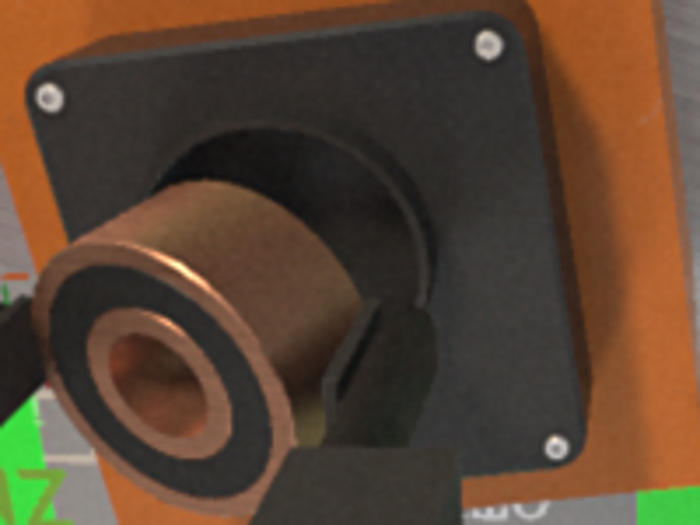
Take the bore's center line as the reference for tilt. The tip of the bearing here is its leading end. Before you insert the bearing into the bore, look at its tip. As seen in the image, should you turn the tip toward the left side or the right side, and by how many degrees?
The left side, 22.0 degrees
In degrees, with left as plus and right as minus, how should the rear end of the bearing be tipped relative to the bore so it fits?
-22.0°
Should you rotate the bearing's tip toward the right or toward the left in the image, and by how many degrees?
Toward the left, 22.0°
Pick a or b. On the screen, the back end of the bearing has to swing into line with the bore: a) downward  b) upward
b
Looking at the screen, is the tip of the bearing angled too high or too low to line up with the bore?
Too high
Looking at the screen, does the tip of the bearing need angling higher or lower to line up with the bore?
Lower
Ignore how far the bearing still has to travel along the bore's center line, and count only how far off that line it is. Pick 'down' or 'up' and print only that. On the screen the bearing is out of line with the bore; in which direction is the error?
down
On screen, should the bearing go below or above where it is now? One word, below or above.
above
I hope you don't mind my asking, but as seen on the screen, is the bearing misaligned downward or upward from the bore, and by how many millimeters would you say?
Downward, 2.4 mm
